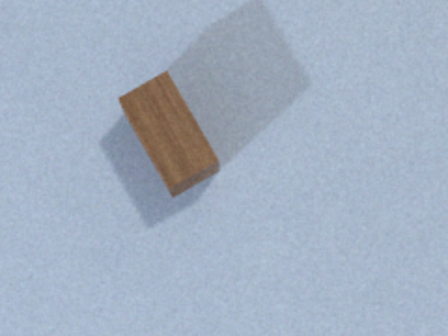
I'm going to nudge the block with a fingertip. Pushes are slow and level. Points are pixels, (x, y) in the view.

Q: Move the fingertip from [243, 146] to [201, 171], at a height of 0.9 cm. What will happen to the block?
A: It slides, and turns clockwise by about 20° (seen from above).
